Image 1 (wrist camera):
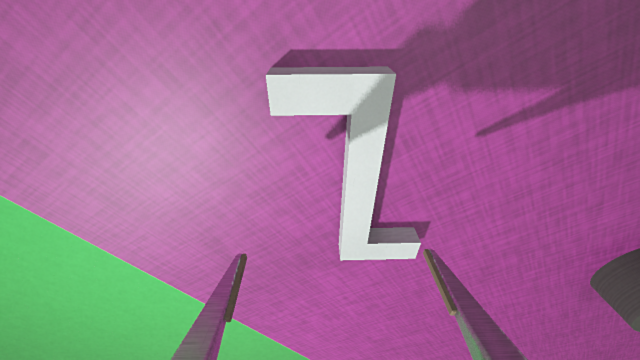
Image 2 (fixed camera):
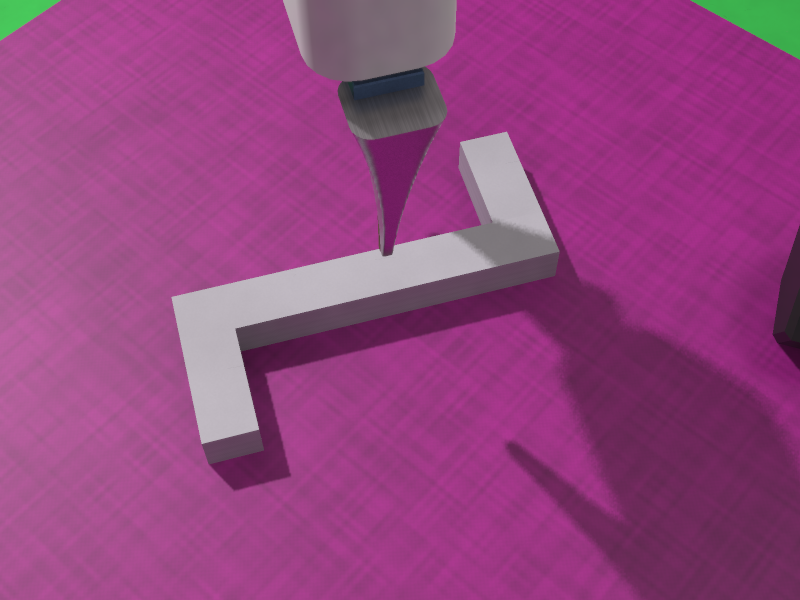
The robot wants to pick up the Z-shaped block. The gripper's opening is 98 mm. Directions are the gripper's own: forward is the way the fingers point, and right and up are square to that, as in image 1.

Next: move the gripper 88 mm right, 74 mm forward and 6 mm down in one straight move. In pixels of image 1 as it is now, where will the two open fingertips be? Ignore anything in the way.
[376, 181] and [494, 178]

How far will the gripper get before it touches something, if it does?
About 85 mm

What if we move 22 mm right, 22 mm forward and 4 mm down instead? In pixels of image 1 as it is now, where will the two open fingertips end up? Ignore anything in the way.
[289, 229] and [442, 225]

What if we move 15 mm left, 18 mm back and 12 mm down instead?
[214, 299] and [401, 294]
